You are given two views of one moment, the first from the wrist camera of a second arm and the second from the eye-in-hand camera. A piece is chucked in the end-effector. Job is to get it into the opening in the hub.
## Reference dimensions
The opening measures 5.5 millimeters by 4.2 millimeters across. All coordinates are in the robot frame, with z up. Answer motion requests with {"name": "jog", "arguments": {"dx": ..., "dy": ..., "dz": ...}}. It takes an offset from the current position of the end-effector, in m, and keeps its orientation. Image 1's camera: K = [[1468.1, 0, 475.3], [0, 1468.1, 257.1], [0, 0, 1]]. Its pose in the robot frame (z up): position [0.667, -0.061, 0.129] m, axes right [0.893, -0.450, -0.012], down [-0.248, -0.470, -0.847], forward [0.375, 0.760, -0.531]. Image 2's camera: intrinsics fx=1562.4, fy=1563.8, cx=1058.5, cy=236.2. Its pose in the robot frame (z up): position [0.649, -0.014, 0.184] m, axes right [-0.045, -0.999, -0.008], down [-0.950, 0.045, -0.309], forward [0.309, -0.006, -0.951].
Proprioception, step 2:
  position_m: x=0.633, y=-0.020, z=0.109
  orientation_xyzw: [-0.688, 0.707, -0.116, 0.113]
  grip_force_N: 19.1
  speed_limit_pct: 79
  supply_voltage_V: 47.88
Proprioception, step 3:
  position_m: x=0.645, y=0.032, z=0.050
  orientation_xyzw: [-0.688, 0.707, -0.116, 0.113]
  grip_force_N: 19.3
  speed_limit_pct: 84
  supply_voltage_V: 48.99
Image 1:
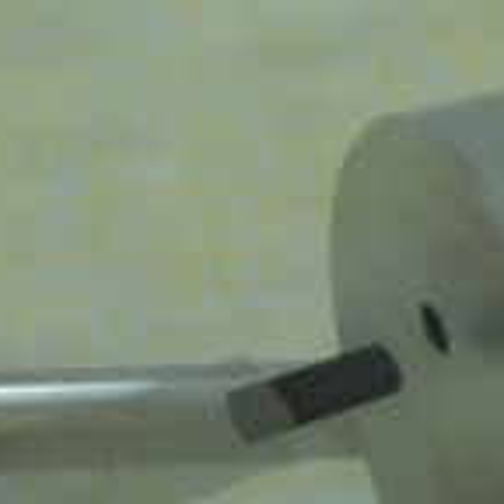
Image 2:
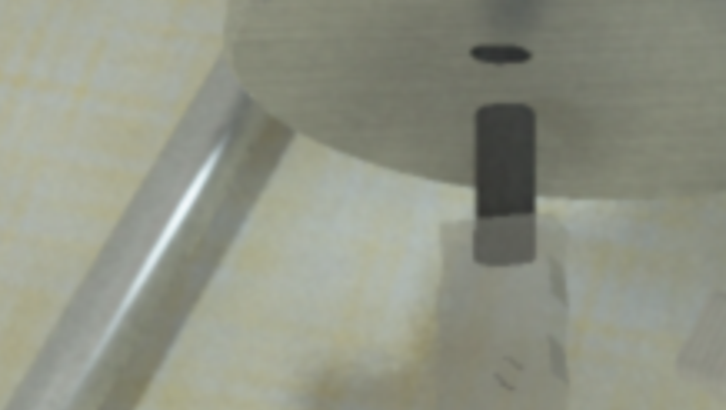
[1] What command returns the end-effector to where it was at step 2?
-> {"name": "jog", "arguments": {"dx": -0.012, "dy": -0.052, "dz": 0.059}}
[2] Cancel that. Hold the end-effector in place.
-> {"name": "jog", "arguments": {"dx": 0.000, "dy": 0.000, "dz": 0.000}}
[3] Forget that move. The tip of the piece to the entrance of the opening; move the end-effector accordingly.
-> {"name": "jog", "arguments": {"dx": 0.004, "dy": 0.000, "dz": 0.003}}
